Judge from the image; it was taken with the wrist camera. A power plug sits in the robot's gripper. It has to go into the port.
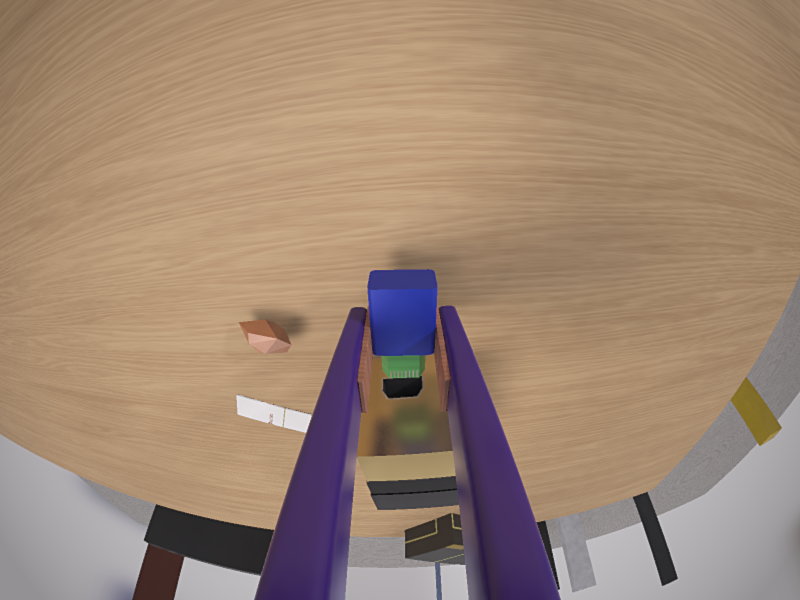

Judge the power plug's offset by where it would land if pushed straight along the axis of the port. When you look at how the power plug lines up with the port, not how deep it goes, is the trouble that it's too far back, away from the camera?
No
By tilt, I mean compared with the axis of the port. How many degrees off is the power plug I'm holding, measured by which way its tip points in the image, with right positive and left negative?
-5.7°
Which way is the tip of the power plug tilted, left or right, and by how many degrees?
Left, 5.7 degrees
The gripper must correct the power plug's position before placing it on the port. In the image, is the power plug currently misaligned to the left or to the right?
To the right
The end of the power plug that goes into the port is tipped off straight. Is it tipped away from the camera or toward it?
toward
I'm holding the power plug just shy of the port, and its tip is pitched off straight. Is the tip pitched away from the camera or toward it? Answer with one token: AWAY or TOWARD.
TOWARD
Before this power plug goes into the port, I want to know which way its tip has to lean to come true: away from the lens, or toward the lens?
Away from the lens
